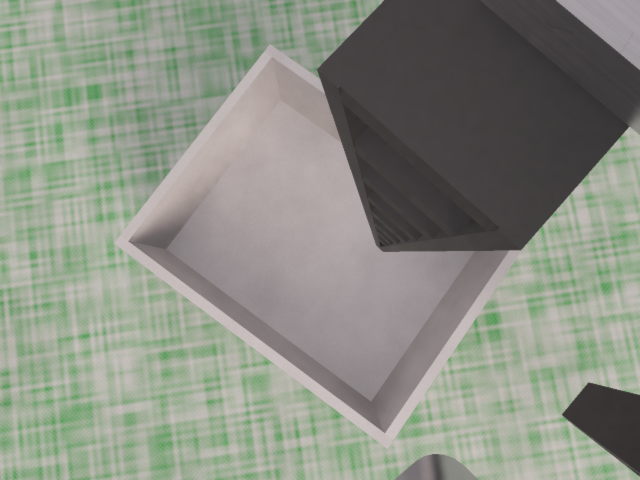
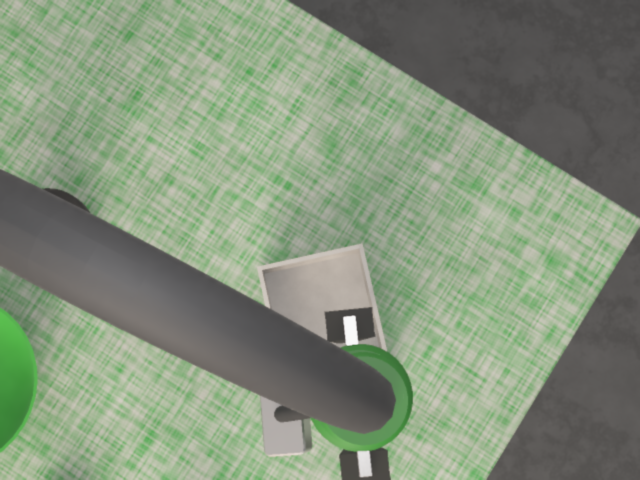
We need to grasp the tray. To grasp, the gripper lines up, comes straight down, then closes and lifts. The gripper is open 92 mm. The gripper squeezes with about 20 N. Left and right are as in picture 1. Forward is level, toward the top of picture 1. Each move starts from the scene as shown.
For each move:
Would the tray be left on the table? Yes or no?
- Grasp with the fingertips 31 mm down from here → No
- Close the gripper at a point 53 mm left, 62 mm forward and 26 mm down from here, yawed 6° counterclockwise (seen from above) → Yes
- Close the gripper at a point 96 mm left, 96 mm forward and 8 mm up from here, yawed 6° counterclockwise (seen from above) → Yes
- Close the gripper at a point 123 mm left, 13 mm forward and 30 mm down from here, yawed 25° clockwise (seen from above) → Yes
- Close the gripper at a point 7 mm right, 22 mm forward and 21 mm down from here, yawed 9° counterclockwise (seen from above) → No
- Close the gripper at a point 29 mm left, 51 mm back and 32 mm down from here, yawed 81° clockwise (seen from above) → Yes
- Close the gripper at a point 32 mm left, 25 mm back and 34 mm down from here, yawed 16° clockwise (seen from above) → No
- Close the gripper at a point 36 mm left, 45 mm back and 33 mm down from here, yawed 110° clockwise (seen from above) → Yes
